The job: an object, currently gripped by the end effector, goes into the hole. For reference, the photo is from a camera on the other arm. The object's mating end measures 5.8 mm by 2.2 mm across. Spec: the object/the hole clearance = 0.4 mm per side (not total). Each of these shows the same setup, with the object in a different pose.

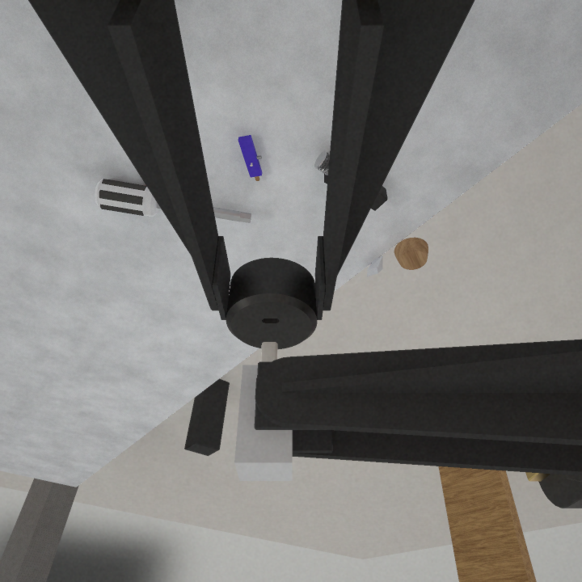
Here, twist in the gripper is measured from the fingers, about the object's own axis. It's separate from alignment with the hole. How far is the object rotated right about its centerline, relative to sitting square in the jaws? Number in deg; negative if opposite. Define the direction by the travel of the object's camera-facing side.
0.0

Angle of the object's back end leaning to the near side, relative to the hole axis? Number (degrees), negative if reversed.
0.0

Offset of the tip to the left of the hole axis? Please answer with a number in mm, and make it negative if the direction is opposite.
0.0

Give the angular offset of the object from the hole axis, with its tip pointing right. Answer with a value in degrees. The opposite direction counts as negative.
0.0

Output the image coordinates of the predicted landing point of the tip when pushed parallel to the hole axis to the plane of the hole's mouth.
(270, 320)

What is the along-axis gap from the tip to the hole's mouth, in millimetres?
10.3

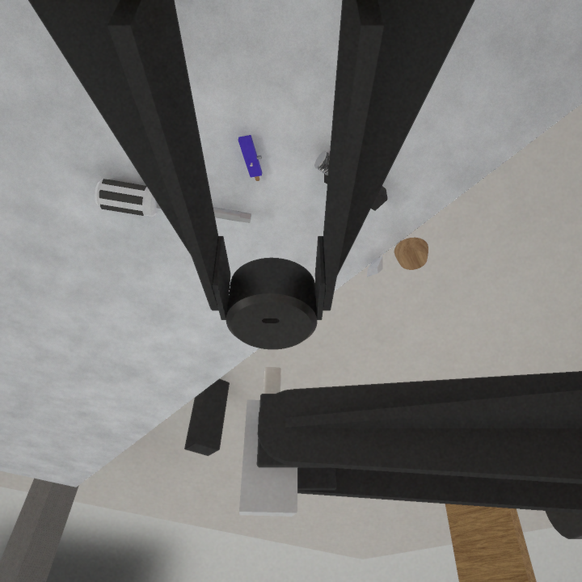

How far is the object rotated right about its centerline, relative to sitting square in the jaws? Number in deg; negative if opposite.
5.6

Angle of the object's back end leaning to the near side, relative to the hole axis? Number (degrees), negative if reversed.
-10.1

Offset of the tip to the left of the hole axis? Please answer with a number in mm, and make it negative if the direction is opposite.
-1.5

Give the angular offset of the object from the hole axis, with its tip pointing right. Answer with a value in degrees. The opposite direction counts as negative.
0.4

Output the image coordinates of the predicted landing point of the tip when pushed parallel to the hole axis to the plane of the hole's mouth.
(274, 321)

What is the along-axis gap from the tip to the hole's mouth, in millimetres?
20.4

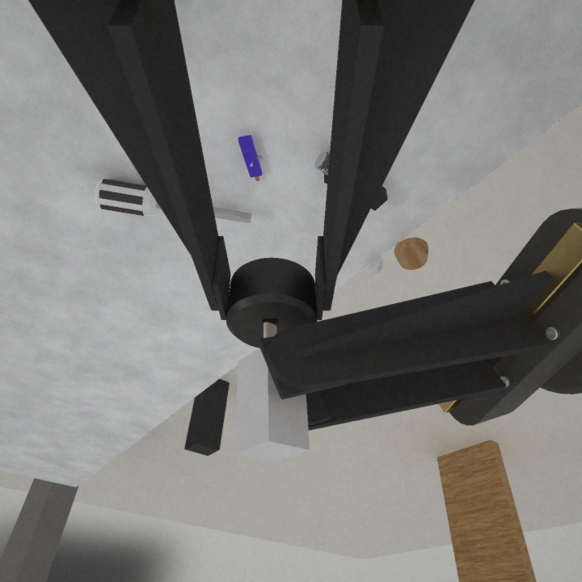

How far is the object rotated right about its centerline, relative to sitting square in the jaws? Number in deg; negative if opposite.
28.9

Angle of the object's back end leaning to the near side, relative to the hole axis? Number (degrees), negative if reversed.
-5.0

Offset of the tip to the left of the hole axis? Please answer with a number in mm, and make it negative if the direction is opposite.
0.1

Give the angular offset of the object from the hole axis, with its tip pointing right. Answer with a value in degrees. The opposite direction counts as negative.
-2.8

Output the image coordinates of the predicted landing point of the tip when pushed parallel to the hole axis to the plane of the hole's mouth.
(270, 315)

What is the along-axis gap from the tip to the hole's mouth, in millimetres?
4.3

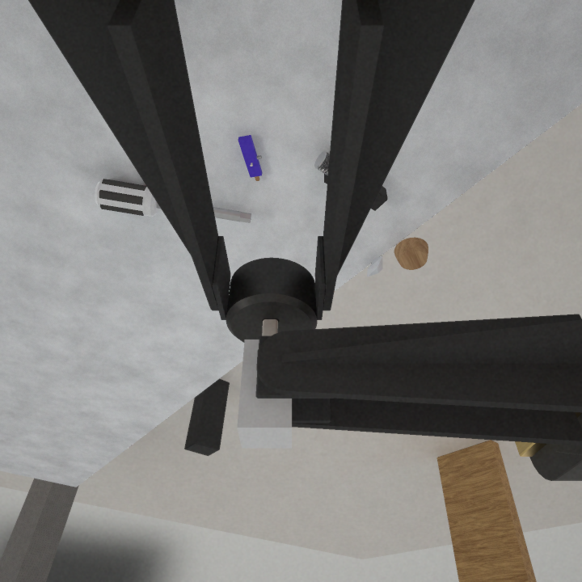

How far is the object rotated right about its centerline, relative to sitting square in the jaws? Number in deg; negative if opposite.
0.0

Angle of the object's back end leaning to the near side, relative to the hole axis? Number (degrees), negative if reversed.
0.0

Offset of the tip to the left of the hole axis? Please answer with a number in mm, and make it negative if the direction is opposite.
0.1

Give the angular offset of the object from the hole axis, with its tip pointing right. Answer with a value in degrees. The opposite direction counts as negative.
0.0

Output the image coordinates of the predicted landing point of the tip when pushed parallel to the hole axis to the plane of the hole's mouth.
(270, 320)

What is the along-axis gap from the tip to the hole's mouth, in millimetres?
0.1

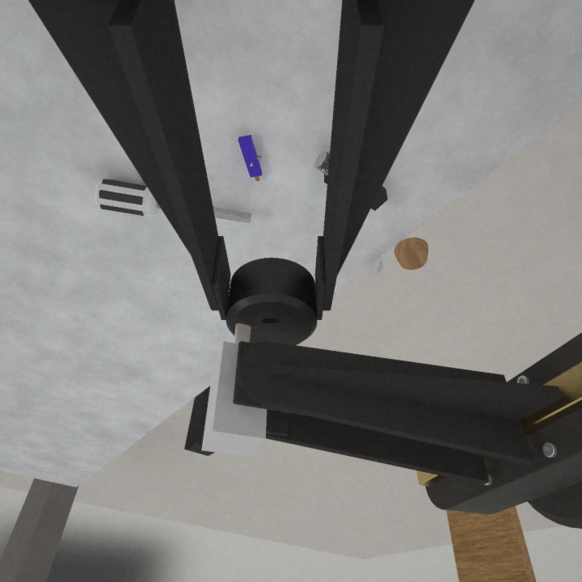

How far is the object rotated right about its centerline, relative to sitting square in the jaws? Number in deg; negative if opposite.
0.0

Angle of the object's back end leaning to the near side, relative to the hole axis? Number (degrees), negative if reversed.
0.0

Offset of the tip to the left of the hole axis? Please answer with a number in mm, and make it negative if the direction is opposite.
10.1

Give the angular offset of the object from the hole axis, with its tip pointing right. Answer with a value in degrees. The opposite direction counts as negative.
0.0

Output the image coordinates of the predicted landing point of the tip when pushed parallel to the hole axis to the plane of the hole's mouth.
(243, 322)

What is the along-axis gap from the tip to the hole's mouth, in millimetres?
1.7

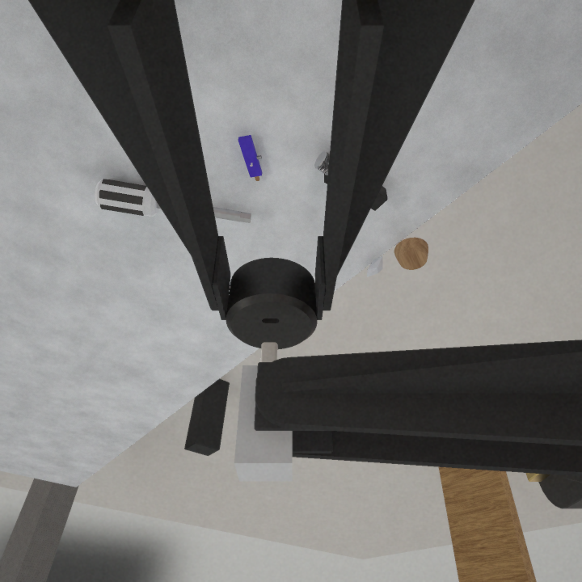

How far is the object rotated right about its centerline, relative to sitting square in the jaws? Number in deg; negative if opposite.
0.0

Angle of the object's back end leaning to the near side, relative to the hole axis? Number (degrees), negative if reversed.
0.0

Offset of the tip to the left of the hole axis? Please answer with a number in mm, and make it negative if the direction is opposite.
0.0

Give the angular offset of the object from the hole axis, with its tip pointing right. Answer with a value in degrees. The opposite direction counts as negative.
0.0

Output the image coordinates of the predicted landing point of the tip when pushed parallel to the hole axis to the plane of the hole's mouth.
(270, 320)

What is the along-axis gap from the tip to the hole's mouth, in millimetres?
10.5

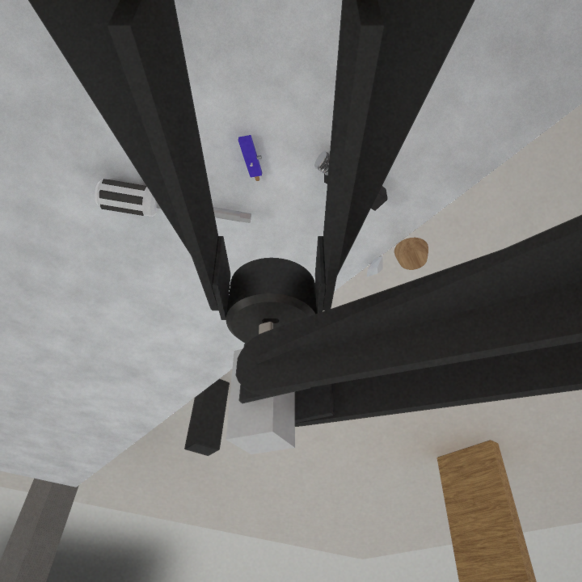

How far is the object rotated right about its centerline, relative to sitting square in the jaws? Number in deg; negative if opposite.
0.1

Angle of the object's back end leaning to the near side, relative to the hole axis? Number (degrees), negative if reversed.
-2.8

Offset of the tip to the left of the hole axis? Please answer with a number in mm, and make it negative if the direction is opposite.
1.6

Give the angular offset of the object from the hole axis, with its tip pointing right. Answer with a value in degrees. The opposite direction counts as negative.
-0.3

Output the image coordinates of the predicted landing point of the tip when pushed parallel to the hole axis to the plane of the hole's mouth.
(266, 323)

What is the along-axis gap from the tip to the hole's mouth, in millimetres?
0.2

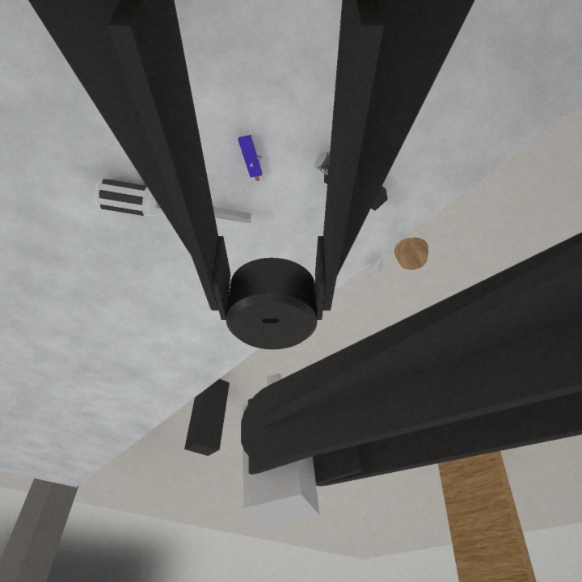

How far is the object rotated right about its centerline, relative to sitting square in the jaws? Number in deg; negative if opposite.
14.2

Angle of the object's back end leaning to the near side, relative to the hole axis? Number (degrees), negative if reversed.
7.4

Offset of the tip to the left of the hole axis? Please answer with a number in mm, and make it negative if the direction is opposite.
-1.8

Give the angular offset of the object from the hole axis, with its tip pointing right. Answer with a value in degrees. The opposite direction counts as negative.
-4.6

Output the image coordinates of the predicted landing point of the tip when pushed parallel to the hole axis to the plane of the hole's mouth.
(275, 325)

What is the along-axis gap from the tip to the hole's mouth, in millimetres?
22.3
